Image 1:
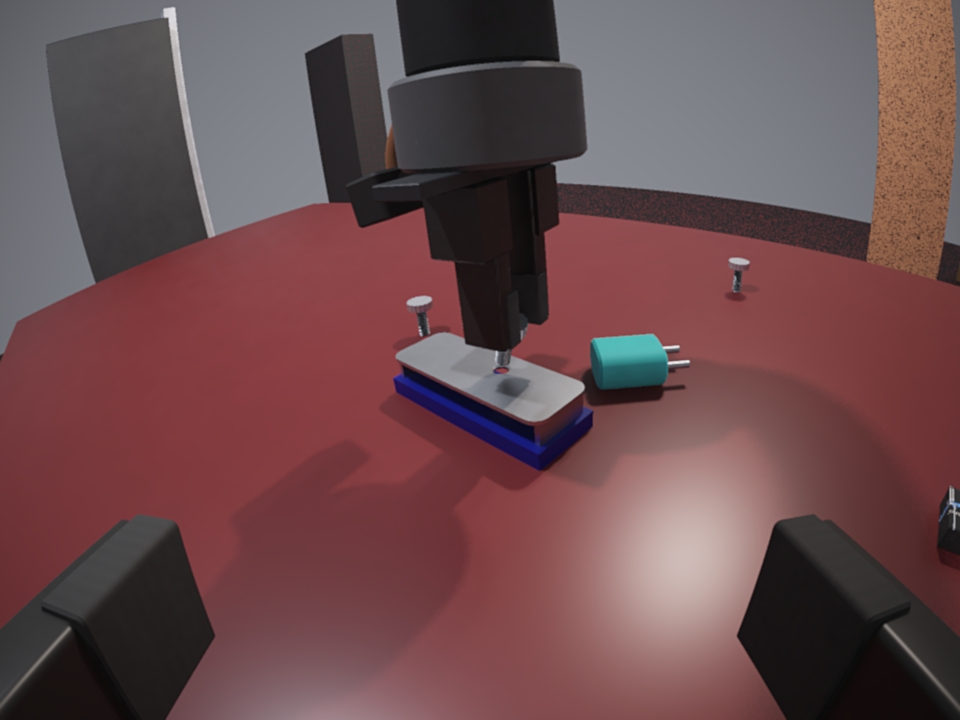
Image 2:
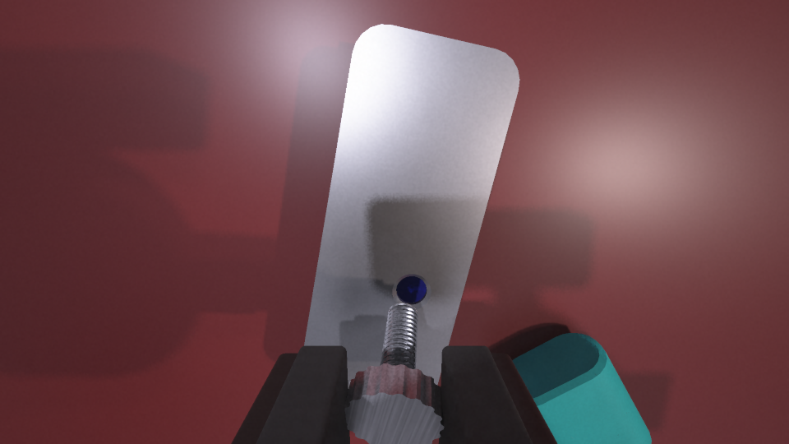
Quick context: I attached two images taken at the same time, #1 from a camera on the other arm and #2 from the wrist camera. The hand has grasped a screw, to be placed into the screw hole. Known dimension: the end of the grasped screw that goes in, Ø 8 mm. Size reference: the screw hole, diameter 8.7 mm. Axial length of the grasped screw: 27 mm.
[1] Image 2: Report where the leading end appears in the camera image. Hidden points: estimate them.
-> [403, 313]
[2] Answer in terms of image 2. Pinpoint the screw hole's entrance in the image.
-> [411, 292]
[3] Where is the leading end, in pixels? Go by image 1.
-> [502, 362]
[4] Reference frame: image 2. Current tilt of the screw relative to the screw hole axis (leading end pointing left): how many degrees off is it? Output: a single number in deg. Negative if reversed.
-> -7
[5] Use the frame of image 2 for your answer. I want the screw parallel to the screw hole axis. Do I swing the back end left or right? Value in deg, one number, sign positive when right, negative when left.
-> 7
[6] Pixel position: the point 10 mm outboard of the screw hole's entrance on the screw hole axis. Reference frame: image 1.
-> [499, 352]
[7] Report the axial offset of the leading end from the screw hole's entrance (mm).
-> 6.1
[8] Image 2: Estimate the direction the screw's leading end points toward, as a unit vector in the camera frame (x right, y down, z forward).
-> [0.10, -0.49, 0.87]
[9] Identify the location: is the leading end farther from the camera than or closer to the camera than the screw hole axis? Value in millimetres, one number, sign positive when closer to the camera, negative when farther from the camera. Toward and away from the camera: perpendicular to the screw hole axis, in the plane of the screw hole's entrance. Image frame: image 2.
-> -2.7
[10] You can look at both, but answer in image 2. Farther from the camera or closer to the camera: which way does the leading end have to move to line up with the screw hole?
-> closer
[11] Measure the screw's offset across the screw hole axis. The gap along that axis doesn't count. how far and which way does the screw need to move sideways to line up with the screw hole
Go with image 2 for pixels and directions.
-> 2.8 mm right
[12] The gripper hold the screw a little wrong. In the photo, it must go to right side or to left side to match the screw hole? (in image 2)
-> Right side
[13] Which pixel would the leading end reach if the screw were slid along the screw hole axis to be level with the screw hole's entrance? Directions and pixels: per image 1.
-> [503, 372]
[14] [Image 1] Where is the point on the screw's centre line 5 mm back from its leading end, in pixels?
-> [503, 355]
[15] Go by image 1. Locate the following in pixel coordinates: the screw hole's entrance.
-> [500, 368]
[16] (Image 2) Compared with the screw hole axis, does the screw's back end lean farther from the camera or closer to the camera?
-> farther
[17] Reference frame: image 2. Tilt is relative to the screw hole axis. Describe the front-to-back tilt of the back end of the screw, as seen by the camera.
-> Leaning away from the camera
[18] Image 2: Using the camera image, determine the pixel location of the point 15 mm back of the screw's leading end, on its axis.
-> [398, 364]
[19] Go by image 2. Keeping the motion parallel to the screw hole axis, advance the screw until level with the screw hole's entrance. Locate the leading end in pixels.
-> [402, 301]
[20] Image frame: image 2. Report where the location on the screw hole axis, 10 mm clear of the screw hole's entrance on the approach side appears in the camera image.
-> [413, 310]
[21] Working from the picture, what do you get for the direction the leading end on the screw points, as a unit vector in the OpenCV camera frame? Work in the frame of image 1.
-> [-0.08, 0.74, 0.67]
